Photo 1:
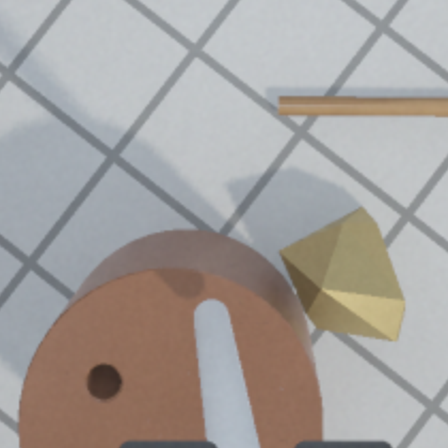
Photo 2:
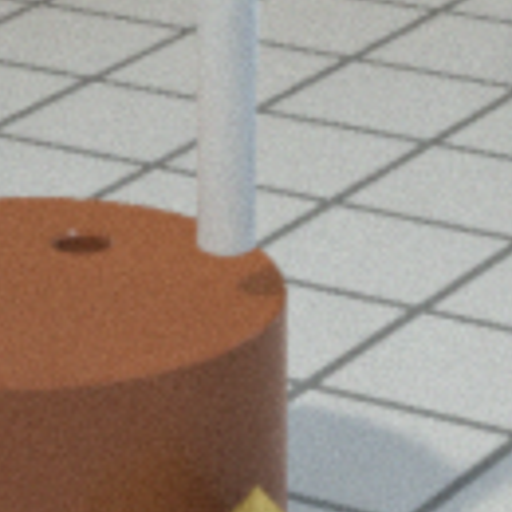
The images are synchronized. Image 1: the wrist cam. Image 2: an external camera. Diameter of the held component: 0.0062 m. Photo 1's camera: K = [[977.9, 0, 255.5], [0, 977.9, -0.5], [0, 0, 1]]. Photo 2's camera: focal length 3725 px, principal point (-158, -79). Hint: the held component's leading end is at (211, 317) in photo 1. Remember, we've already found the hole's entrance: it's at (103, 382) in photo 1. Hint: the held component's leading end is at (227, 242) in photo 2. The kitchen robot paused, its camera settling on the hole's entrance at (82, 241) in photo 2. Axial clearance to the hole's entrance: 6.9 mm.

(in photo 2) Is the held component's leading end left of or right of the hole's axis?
right

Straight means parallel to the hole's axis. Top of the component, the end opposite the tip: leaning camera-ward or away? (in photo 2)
Camera-ward

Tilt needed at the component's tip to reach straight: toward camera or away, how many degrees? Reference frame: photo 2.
Toward, 5.4°

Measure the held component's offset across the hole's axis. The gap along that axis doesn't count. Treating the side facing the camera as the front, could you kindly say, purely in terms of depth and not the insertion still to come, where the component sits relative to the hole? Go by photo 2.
In front of it

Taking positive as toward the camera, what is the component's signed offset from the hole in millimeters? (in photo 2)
+18.7 mm
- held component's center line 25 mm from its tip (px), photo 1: (219, 364)
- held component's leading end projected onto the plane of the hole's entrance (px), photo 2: (227, 303)
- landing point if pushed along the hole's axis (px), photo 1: (212, 306)

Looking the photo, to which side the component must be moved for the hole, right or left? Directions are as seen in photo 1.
Left

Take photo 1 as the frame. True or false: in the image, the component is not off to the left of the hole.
True
